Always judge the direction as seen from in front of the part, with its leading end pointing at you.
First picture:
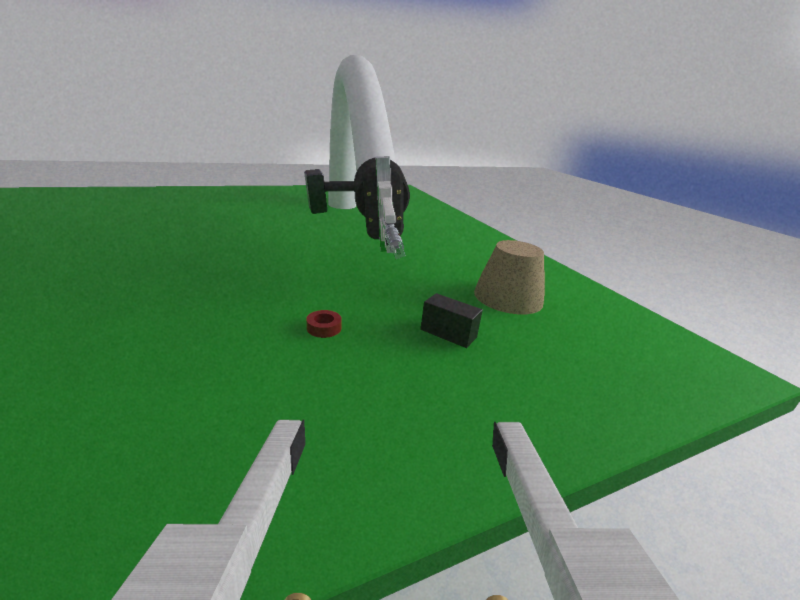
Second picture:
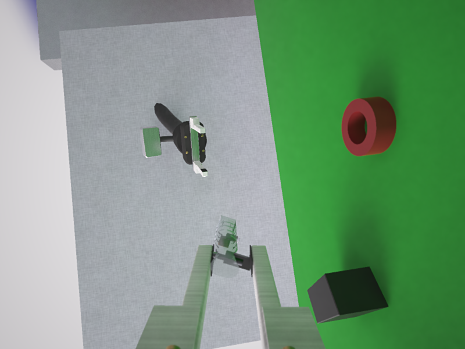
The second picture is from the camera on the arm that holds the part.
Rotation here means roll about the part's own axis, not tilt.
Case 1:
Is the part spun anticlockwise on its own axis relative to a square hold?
yes

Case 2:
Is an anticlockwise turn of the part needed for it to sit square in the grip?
no

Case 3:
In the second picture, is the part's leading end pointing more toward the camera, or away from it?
away
